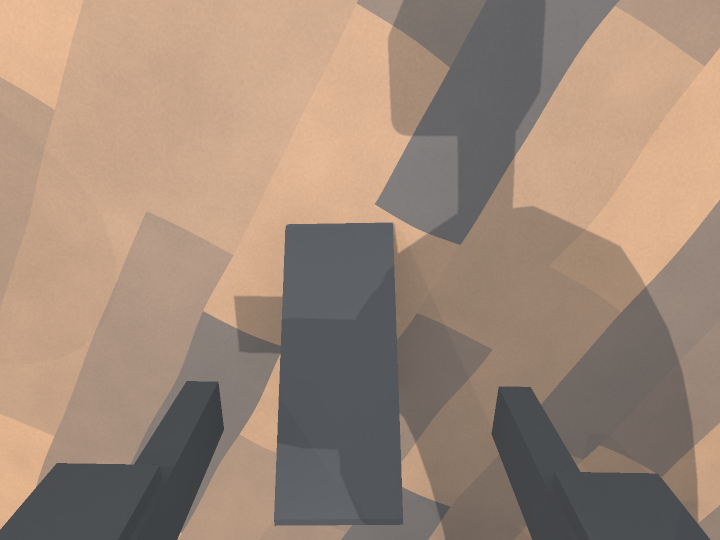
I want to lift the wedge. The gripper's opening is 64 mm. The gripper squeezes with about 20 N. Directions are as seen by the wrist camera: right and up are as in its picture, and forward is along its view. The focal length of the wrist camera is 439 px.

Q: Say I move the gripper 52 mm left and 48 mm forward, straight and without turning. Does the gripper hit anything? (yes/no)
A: yes
